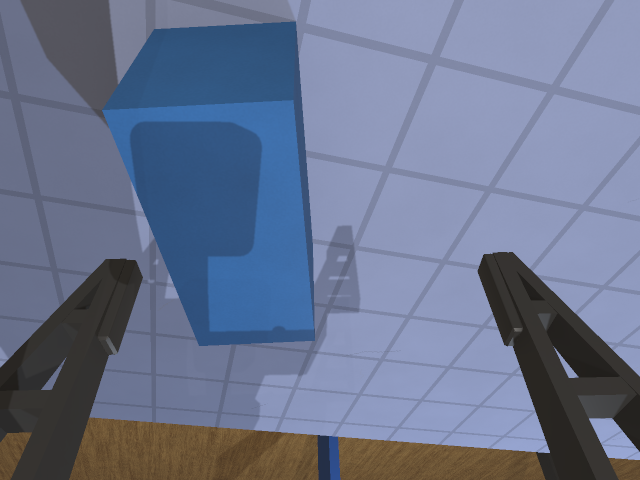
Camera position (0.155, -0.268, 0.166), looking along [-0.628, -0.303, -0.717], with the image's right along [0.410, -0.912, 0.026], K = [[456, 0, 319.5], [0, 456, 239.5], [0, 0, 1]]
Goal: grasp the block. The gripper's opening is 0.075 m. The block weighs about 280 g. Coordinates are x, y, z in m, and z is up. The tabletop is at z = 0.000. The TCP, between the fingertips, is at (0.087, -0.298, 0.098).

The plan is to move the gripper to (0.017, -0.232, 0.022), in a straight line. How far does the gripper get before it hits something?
About 0.067 m

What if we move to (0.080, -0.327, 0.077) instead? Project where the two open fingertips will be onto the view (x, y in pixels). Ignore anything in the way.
(261, 253) and (525, 249)

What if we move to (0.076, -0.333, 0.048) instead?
(279, 205) and (501, 201)

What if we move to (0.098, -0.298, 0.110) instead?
(133, 278) and (531, 271)
